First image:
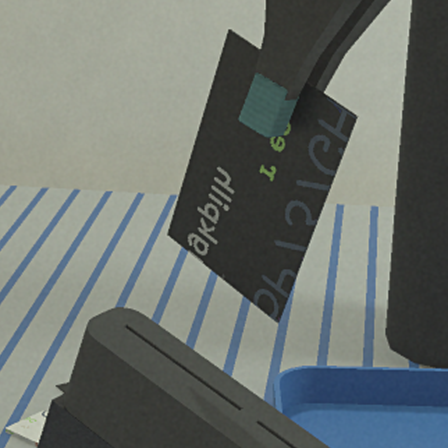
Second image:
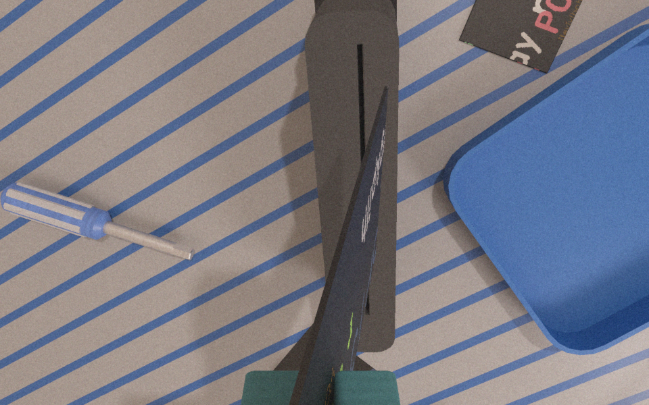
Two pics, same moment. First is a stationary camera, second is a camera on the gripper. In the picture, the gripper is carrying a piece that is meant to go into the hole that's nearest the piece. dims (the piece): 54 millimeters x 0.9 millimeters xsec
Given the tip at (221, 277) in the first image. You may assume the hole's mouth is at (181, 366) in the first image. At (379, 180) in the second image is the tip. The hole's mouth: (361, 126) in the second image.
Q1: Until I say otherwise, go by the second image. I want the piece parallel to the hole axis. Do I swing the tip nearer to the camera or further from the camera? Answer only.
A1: further

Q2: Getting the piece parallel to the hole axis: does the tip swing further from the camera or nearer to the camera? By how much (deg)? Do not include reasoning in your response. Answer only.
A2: 2° further

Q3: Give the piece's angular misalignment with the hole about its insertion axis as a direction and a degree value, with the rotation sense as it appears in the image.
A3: clockwise 4 deg
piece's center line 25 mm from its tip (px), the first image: (240, 222)
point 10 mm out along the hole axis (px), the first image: (189, 344)
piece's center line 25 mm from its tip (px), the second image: (366, 236)
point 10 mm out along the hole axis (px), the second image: (361, 139)
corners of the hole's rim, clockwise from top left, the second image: (357, 47), (362, 46), (366, 193), (361, 193)
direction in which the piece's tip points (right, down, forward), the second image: [0.22, -0.56, 0.80]
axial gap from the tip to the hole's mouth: 37.2 mm
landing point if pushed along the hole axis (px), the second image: (379, 125)
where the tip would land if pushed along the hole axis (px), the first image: (191, 360)

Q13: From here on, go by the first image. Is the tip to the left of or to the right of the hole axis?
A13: right

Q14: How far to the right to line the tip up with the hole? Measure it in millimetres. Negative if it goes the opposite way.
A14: -2.4
